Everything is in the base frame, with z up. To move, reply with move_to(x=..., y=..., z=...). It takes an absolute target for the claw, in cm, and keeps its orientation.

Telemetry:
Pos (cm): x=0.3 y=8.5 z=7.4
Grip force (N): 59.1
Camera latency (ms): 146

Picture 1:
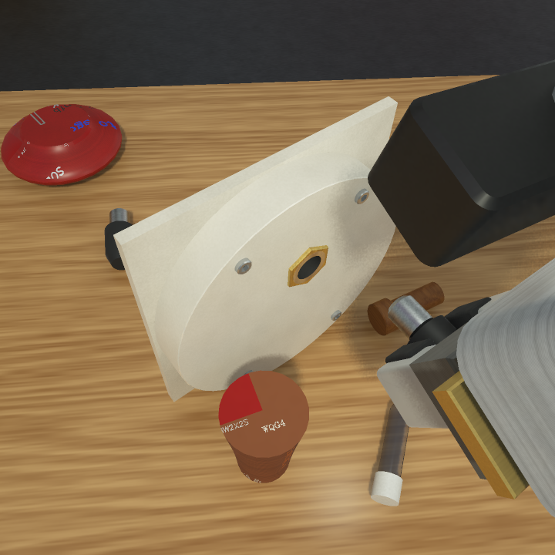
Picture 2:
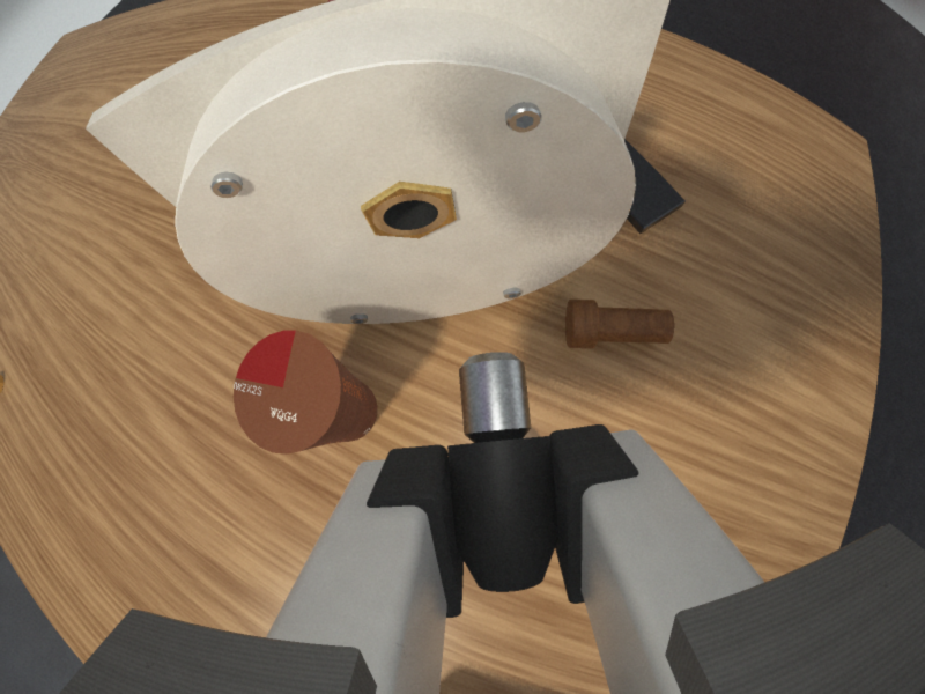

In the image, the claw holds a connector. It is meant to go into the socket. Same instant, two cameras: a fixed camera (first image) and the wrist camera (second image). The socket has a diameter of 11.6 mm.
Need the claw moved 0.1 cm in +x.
move_to(x=0.4, y=8.5, z=7.4)

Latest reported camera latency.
146 ms
